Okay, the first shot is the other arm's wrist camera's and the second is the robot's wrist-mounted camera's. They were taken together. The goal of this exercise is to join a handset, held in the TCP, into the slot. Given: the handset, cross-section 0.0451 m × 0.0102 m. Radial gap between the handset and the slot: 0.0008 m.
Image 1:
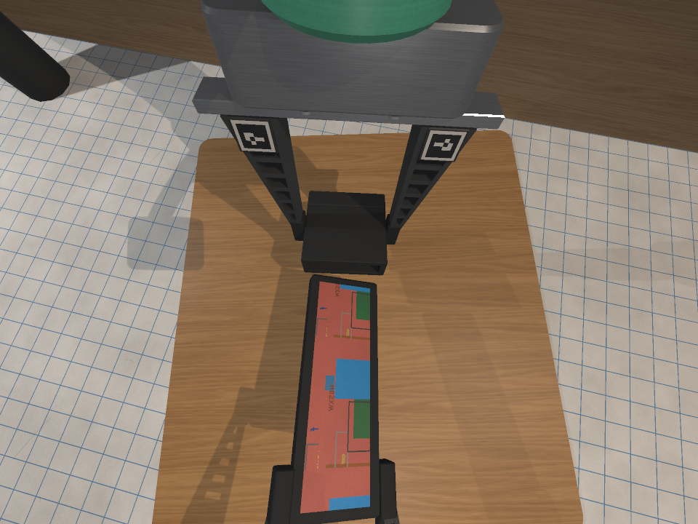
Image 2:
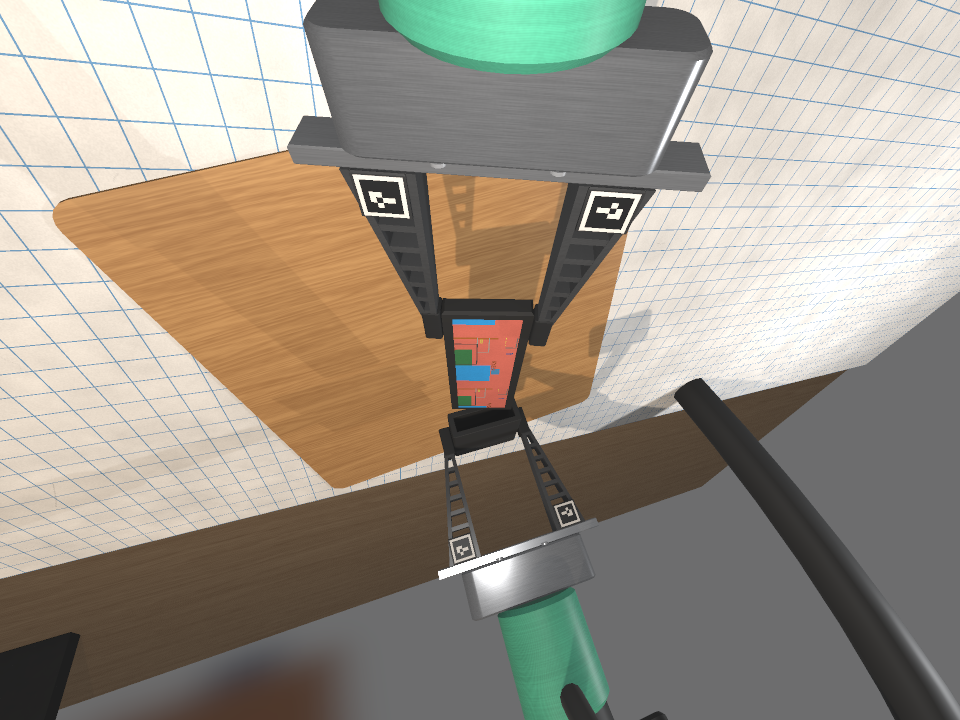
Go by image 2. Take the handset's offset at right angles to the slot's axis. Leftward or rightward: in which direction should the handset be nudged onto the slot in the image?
Rightward

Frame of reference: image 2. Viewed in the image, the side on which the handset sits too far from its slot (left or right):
Left

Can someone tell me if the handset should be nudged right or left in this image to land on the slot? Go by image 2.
It should be nudged right.

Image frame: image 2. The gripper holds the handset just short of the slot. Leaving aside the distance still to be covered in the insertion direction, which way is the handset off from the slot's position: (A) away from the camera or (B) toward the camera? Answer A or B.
A

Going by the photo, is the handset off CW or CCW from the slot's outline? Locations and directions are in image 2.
It's off 16° CW.

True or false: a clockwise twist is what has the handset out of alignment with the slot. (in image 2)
True

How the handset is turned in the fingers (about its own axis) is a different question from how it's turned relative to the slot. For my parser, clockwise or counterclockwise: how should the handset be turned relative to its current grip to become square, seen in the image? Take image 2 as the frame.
clockwise

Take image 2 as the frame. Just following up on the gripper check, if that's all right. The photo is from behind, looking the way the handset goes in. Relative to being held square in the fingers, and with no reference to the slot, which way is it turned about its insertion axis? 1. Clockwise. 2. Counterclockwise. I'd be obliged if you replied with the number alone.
2
